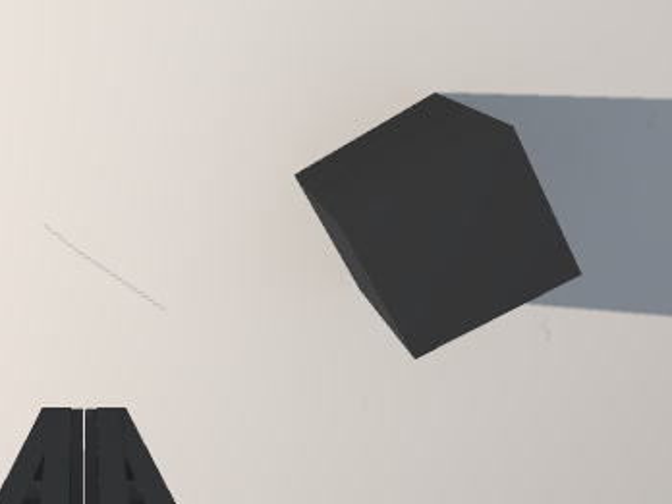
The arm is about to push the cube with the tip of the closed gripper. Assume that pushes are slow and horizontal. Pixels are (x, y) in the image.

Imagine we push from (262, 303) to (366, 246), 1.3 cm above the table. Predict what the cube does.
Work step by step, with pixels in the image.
In the image, it goes mostly right.
The center of mass is at (425, 220). Projected to the push's height, it's at (420, 216).
The push's line passes through the center of mass.
Pushing right, through the center of mass, slides it with almost no turn.
Answer: It slides along with almost no turn.
